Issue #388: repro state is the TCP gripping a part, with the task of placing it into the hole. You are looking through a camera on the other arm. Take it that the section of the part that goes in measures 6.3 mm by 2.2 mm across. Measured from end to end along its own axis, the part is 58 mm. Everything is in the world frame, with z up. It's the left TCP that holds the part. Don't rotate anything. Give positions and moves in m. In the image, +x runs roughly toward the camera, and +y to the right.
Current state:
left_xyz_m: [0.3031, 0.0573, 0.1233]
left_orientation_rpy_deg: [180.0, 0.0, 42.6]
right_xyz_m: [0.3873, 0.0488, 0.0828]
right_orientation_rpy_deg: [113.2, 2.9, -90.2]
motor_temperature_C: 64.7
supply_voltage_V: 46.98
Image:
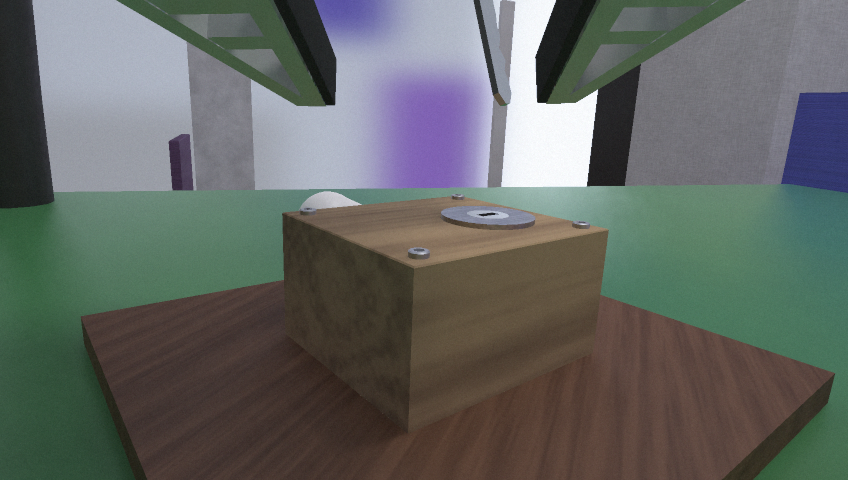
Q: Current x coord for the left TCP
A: 0.3031 m
